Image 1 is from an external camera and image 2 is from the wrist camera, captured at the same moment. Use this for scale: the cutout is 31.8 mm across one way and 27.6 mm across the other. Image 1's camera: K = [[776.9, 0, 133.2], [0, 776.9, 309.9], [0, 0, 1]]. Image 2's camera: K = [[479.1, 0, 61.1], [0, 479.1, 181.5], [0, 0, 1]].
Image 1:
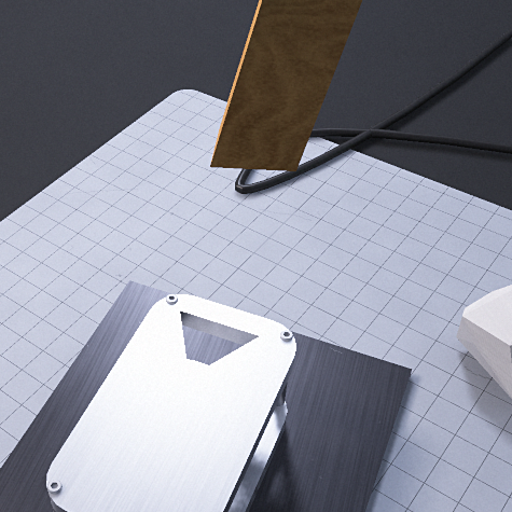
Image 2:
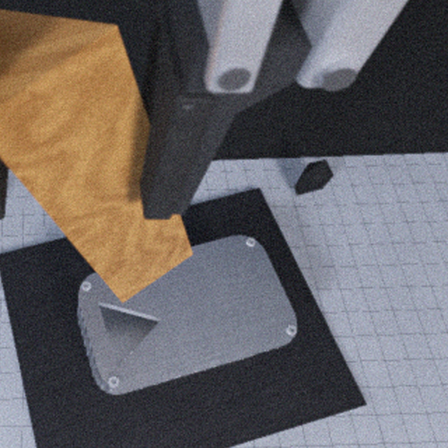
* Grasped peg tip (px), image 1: (241, 155)
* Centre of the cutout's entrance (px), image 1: (209, 340)
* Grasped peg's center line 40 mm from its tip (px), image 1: (290, 11)
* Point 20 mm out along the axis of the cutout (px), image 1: (210, 302)
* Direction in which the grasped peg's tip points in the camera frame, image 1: [-0.22, 0.78, 0.58]
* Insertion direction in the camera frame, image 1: [0.06, 0.67, 0.74]
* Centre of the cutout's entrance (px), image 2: (125, 328)
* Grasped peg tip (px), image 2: (144, 259)
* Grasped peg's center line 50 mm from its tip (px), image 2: (102, 186)
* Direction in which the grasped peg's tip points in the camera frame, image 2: [0.34, 0.49, 0.80]
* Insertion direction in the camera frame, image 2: [0.02, 0.44, 0.90]
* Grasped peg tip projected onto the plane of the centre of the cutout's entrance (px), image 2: (120, 310)
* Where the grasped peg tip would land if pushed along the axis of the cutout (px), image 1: (232, 348)
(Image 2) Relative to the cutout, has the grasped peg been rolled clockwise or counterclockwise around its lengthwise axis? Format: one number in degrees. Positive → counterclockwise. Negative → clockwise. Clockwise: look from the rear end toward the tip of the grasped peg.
-15
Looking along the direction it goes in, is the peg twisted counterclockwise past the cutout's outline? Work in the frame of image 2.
No.
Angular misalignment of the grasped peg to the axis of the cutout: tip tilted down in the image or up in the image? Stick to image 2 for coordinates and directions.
Down
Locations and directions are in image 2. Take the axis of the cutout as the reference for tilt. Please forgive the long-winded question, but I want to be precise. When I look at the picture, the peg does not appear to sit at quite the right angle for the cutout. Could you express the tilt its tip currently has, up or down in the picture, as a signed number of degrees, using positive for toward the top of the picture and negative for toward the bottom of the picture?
-5°
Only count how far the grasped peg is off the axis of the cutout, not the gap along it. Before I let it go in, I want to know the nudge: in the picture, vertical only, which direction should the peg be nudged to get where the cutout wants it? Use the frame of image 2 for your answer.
Down
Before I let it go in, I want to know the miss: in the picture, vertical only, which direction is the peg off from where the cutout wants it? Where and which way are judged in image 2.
Up
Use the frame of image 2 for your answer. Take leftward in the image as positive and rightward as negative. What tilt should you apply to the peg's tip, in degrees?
19°
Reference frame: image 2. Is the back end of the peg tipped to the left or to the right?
left
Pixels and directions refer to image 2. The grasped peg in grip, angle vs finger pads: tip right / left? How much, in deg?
Right, 20°
